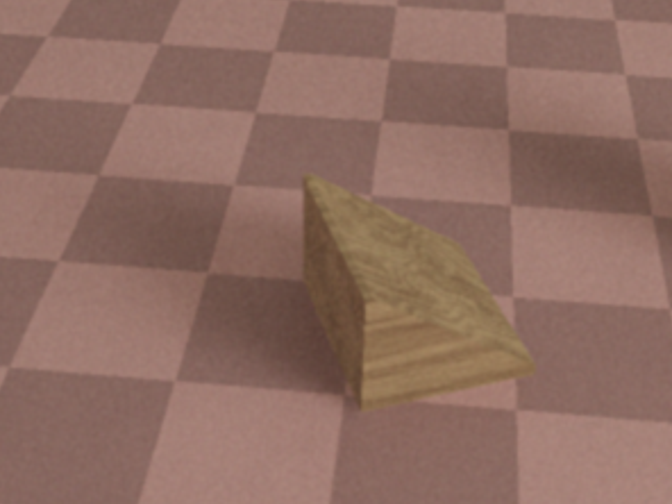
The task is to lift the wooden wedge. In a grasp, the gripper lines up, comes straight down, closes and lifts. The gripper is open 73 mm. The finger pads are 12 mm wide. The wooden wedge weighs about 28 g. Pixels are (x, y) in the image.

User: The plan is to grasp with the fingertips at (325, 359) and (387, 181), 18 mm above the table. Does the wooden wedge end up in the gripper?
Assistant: No
